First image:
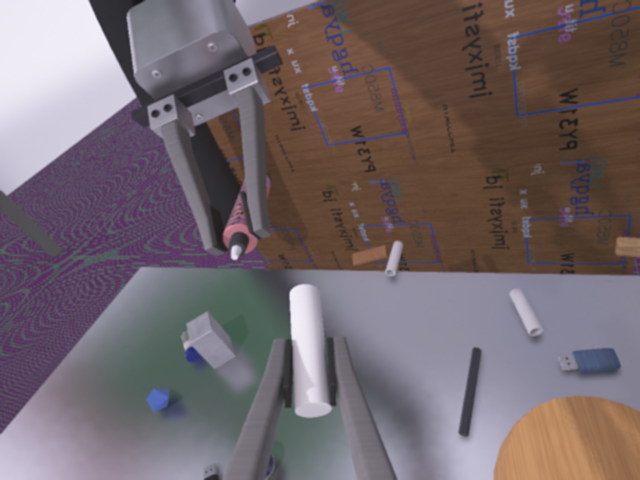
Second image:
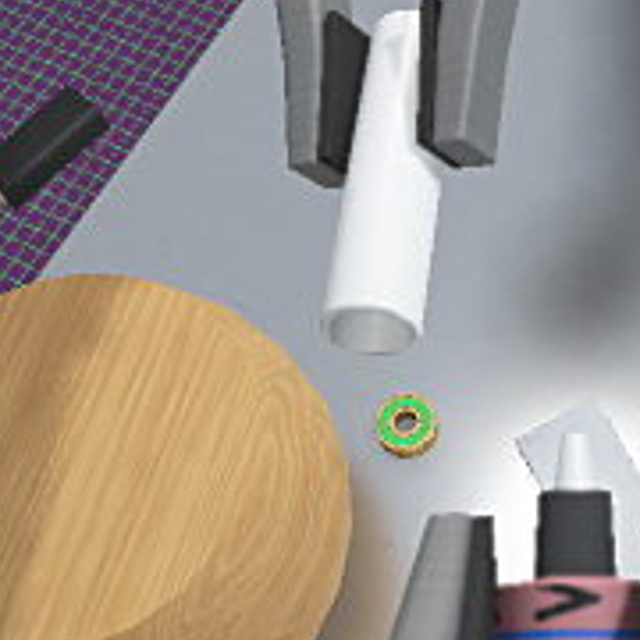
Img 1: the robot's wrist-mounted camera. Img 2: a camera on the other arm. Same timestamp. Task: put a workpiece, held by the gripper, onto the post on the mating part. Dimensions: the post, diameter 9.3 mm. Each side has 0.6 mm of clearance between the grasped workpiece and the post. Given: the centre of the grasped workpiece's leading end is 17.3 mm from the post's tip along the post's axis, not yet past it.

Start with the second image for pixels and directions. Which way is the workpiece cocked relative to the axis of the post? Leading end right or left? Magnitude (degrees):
Left, 4 degrees
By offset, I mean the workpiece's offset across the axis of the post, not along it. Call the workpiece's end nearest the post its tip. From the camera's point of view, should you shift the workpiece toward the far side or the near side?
The near side
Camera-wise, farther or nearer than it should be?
Farther
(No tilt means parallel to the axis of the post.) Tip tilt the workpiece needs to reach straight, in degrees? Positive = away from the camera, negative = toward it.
+16°
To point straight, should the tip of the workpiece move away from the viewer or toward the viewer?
away
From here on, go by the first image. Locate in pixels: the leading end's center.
(304, 293)
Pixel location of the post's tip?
(234, 257)
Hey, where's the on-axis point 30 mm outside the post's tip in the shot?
(222, 296)
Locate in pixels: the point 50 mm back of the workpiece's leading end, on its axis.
(313, 408)
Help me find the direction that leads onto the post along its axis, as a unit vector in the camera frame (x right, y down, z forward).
[-0.02, -0.49, 0.87]
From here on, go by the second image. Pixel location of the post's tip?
(573, 435)
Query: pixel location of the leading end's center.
(370, 331)
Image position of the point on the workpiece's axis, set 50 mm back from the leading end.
(415, 42)
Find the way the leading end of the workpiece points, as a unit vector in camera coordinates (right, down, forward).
[-0.02, 0.80, -0.60]
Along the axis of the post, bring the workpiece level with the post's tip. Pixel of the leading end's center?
(363, 467)
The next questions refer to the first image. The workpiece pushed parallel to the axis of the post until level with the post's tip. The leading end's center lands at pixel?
(305, 270)
